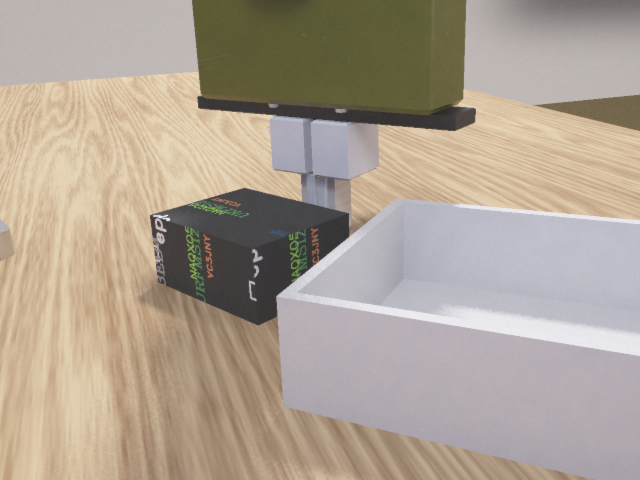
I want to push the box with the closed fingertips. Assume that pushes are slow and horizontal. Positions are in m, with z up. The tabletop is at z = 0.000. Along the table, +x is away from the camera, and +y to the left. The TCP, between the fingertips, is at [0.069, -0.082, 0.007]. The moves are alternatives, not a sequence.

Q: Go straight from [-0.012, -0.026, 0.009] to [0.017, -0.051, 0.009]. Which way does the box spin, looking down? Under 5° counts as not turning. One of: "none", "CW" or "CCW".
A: CCW

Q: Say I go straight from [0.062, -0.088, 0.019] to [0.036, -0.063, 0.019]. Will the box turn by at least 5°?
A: No.

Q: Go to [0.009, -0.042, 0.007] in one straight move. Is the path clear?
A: No.

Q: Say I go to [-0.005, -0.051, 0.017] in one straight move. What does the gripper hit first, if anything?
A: The box

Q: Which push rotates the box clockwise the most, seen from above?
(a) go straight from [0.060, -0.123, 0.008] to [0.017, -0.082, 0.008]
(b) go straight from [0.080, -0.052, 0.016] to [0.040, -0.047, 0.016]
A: (a)
